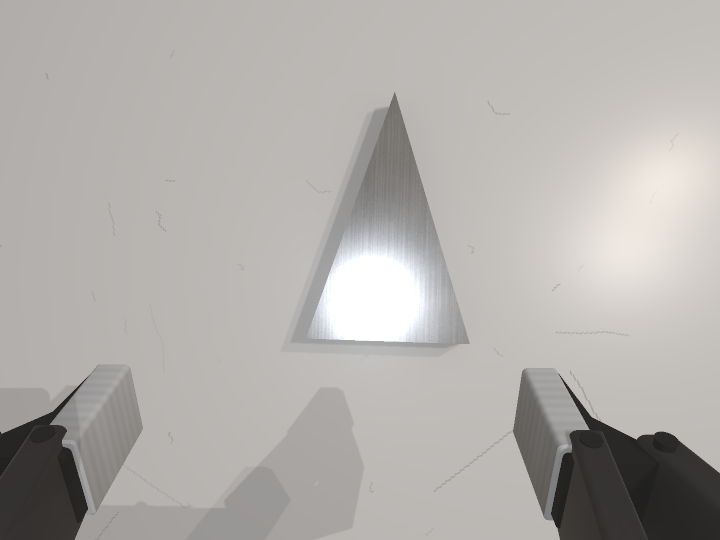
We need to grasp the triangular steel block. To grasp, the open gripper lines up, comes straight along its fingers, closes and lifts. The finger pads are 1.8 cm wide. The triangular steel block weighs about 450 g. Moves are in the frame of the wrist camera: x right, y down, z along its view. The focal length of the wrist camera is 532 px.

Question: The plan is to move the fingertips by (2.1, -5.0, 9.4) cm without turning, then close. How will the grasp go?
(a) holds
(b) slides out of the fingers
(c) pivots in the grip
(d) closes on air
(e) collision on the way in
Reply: a

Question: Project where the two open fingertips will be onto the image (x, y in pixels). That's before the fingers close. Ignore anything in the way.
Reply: (275, 230) and (500, 231)

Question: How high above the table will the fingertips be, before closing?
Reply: 1.2 cm

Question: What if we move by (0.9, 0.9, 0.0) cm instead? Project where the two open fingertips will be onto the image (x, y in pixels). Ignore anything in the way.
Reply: (170, 434) and (550, 438)

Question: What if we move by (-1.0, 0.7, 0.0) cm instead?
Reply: (99, 424) and (478, 427)
